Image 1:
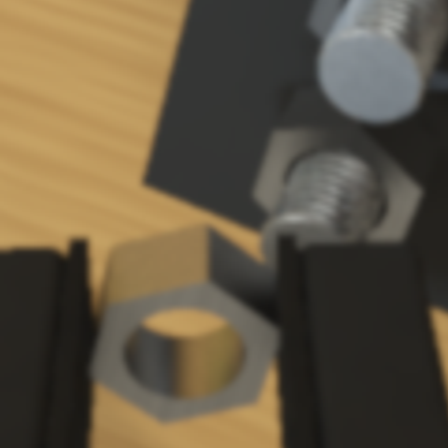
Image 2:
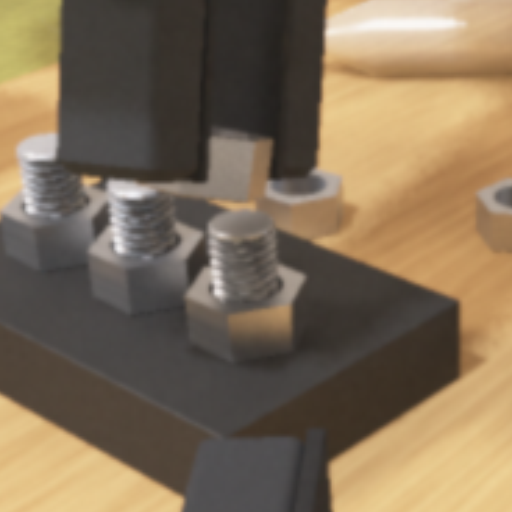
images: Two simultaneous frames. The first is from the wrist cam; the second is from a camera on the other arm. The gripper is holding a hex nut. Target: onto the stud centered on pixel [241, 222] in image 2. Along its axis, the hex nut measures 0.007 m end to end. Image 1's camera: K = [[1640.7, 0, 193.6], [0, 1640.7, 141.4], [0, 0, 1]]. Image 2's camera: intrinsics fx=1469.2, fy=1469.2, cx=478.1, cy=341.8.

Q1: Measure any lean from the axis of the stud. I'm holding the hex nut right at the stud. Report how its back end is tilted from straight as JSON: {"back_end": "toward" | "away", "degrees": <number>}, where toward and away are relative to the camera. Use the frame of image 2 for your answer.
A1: {"back_end": "away", "degrees": 17}
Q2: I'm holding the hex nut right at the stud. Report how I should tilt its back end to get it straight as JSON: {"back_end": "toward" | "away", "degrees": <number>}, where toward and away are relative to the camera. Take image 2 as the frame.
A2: {"back_end": "toward", "degrees": 17}
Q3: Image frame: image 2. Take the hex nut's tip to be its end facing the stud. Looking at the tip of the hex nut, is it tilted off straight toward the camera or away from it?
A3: Toward
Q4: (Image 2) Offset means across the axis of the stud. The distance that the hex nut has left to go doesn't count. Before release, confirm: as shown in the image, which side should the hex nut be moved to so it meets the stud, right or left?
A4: Right
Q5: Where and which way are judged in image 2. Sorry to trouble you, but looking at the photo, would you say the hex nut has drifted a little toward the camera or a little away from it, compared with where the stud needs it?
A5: toward
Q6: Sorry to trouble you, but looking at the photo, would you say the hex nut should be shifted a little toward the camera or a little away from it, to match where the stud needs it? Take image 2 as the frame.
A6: away
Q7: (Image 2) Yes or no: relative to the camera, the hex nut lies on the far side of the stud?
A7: No
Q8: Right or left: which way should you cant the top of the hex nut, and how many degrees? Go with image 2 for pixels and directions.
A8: Left, 12 degrees
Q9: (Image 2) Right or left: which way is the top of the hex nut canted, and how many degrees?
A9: Right, 12 degrees
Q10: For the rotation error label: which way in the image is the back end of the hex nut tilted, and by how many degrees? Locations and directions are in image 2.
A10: Right, 12°
